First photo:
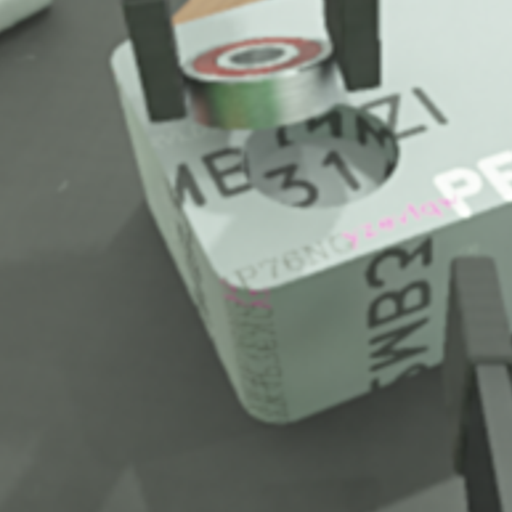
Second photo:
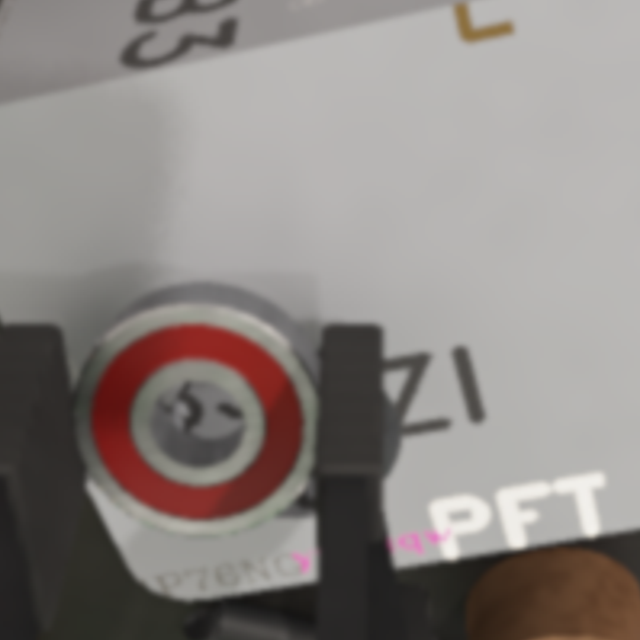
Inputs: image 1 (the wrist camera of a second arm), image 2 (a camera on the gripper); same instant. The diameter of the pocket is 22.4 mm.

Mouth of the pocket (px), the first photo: (320, 152)
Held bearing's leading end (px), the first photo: (264, 102)
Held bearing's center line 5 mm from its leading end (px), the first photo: (259, 68)
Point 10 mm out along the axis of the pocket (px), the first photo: (315, 95)
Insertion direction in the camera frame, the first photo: [0.05, 0.66, 0.75]
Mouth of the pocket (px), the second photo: (285, 436)
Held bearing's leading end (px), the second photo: (207, 396)
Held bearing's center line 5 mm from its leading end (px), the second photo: (200, 417)
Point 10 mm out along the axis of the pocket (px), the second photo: (278, 510)
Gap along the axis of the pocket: 3.8 mm
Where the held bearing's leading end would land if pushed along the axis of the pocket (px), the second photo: (211, 370)
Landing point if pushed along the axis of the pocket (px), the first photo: (266, 123)

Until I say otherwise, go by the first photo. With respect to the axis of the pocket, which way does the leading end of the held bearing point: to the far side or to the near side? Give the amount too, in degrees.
20 degrees to the near side

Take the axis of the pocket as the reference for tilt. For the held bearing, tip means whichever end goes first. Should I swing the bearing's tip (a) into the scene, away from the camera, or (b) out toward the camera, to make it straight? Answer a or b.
a

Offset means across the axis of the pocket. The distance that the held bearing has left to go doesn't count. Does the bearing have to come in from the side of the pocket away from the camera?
Yes

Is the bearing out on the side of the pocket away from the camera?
Yes

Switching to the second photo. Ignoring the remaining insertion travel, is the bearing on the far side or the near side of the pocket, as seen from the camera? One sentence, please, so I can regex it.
It is on the near side.

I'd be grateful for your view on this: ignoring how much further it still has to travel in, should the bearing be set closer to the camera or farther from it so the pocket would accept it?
farther
